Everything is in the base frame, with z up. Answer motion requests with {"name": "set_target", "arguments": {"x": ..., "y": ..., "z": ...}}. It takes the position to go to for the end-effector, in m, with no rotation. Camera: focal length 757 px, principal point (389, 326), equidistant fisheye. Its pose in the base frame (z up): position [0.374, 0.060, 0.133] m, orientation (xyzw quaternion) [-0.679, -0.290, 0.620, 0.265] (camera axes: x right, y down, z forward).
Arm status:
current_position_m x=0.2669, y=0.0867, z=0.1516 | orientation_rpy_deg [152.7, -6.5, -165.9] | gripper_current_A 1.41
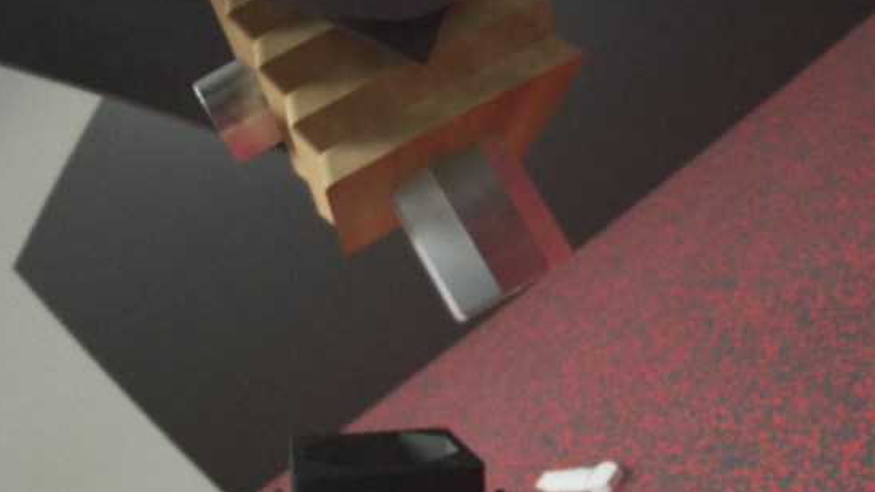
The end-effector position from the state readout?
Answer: x=0.2669, y=0.0867, z=0.1516
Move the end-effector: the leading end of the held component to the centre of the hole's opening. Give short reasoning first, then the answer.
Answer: Now at x=0.2669, y=0.0867, z=0.1516
Move by x=0.0036, y=-0.0275, z=-0.0019
x: 0.2669 + 0.0036 = 0.2705
y: 0.0867 - 0.0275 = 0.0592
z: 0.1516 - 0.0019 = 0.1497
Answer: {"name": "set_target", "arguments": {"x": 0.2705, "y": 0.0592, "z": 0.1497}}
